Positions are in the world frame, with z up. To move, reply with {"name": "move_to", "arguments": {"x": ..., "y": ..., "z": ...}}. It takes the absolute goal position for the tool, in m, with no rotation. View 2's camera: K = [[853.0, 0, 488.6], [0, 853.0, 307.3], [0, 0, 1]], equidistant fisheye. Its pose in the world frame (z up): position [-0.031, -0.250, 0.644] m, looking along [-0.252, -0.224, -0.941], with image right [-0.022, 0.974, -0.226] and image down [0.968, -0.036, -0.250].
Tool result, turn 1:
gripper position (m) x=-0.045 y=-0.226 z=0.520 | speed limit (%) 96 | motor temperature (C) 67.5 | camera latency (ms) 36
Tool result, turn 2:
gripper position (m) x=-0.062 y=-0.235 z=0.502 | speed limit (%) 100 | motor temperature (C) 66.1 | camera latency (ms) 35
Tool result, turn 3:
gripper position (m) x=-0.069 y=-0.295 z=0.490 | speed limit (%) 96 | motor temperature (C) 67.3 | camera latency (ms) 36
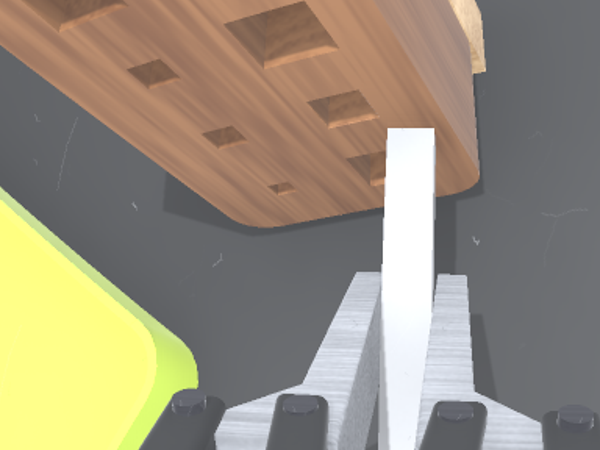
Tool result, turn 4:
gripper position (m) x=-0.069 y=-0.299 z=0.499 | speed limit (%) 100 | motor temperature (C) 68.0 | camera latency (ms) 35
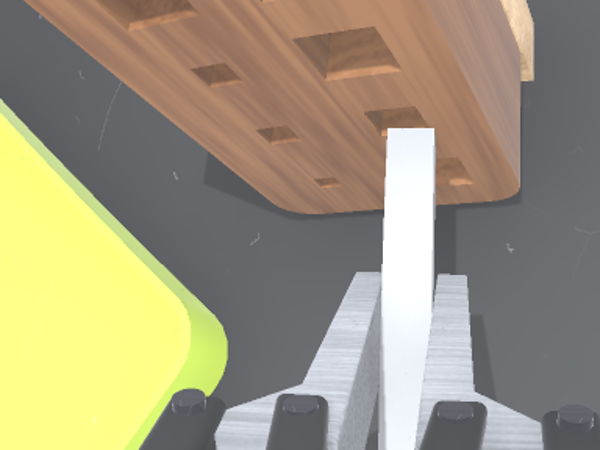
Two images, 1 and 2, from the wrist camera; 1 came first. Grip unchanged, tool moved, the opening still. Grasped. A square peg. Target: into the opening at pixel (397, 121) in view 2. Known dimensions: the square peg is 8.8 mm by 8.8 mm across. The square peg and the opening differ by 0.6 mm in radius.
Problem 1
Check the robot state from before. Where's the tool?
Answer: x=-0.069 y=-0.299 z=0.499
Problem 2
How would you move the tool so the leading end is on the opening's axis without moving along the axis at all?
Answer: {"name": "move_to", "arguments": {"x": -0.069, "y": -0.300, "z": 0.506}}
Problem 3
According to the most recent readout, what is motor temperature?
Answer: 68.0 C
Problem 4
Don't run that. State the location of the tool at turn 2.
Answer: x=-0.062 y=-0.235 z=0.502
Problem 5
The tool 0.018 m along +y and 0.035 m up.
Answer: {"name": "move_to", "arguments": {"x": -0.069, "y": -0.281, "z": 0.534}}
